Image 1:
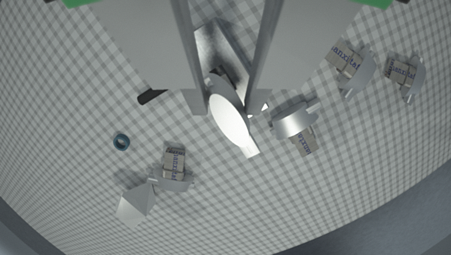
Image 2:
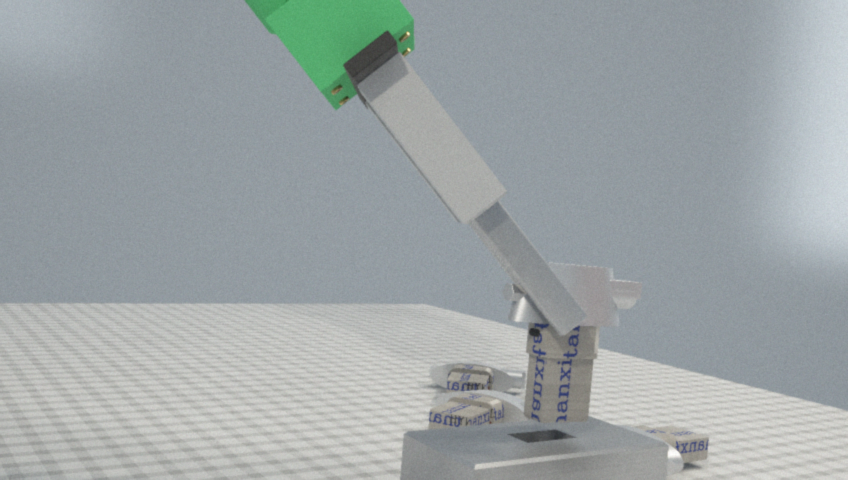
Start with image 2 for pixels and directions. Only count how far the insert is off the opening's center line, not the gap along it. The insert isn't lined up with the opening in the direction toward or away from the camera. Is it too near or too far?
Too far
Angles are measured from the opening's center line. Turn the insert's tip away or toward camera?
away
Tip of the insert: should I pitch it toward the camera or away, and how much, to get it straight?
Away, 3°
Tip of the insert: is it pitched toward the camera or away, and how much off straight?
Toward, 3°
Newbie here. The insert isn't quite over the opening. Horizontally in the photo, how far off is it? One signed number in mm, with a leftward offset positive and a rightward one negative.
-4.9 mm
